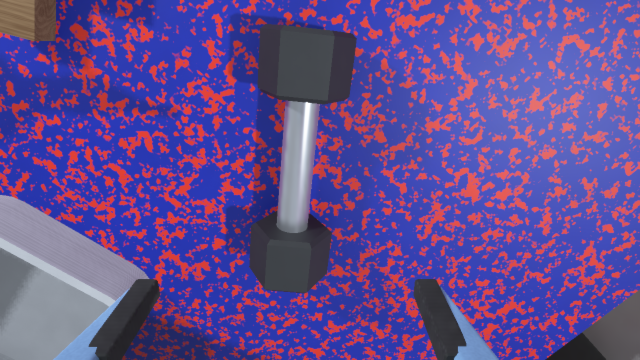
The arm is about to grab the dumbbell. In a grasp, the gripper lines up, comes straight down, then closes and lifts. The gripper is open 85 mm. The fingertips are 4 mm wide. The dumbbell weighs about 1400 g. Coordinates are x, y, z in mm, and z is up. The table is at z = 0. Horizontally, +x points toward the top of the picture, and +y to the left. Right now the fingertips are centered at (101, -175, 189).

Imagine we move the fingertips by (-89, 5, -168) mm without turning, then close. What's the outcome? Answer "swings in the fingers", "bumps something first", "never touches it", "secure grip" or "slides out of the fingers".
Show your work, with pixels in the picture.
Open fingertips: (247, 253) and (350, 254)
Their height above the table: 21 mm
Way in: clear.
The fingers overlap it by 34 mm from their tips.
Width at the pads: 64 mm
Once gripped, the pads press on it head-on.
Weight: about 1400 g
Center of mass: (297, 164), 79 mm horizontally from the middle of where it's gripped
That's more twist than the pads can resist.
Answer: swings in the fingers

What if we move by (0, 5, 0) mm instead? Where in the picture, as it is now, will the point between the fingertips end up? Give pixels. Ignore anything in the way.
(272, 287)

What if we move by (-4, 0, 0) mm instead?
(287, 296)
